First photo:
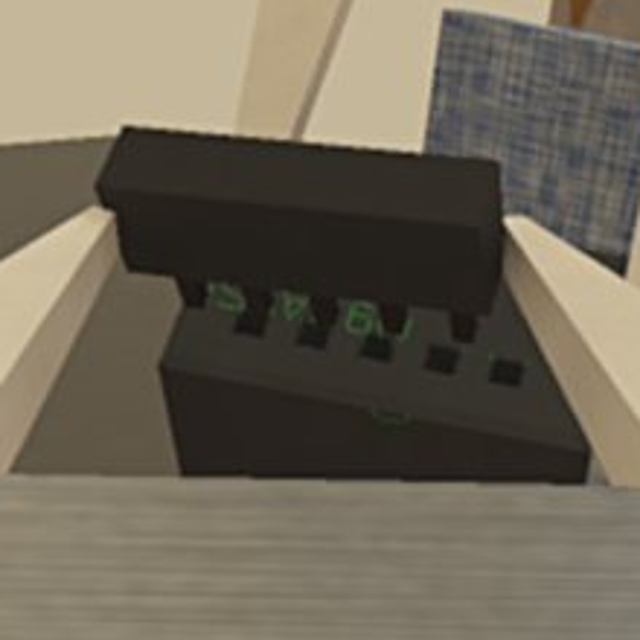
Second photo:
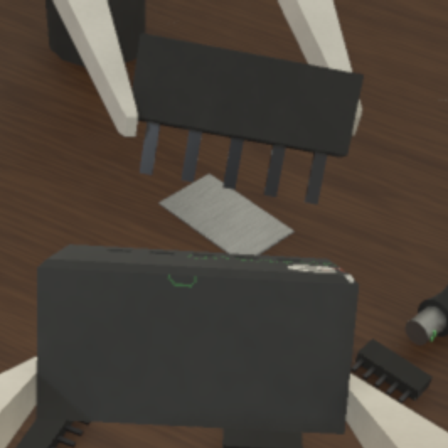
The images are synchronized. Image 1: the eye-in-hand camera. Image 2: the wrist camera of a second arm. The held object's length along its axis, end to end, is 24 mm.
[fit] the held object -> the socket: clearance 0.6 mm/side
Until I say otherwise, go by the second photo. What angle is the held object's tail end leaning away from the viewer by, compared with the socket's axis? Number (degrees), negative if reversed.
+1
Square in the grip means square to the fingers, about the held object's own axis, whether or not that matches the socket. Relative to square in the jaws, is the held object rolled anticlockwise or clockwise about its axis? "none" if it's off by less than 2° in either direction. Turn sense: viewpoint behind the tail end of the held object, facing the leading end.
clockwise
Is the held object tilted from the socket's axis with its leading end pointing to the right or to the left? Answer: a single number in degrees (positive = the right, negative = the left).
-7
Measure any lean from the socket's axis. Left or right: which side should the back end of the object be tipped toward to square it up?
Left
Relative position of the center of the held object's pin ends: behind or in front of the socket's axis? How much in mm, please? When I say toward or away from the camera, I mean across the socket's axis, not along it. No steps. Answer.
behind, 6 mm
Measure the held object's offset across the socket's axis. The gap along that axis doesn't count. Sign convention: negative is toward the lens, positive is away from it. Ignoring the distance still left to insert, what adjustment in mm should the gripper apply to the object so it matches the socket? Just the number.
-6
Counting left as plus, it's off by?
-4 mm
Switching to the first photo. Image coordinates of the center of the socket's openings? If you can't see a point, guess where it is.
(376, 345)
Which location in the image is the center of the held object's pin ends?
(327, 316)
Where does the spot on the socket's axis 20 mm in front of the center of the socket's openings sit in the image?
(374, 239)
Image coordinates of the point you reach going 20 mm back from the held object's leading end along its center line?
(298, 198)
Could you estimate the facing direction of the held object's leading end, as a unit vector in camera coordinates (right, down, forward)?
[0.15, 0.61, 0.78]
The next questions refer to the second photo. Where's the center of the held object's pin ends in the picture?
(228, 188)
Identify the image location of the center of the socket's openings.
(204, 255)
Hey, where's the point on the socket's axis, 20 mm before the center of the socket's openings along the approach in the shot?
(210, 145)
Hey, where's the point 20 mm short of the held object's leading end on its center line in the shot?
(247, 80)
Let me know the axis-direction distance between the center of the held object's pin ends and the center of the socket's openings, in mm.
12 mm
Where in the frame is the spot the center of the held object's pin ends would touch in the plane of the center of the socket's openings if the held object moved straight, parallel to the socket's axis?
(224, 253)
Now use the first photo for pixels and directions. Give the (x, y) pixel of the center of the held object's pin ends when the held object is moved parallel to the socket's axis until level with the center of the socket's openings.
(331, 379)
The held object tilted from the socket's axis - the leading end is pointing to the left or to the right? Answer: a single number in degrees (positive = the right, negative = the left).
+7
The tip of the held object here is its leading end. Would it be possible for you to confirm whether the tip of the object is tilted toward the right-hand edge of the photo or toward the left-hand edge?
It is tilted toward the right-hand edge.
